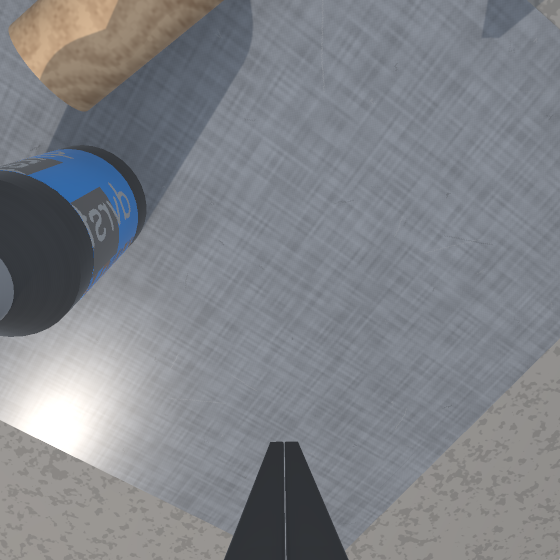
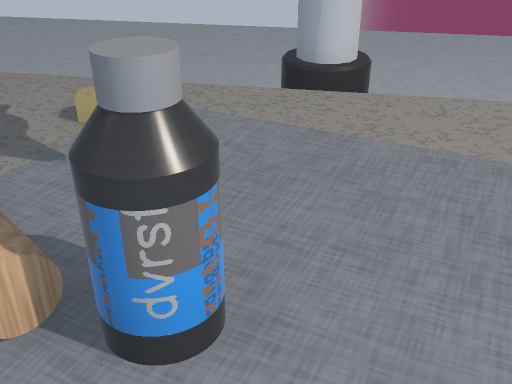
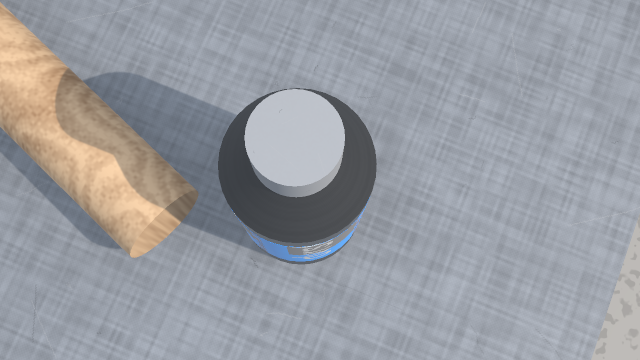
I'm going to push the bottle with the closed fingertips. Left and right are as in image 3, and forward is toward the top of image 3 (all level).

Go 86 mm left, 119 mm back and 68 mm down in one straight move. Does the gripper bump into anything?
No
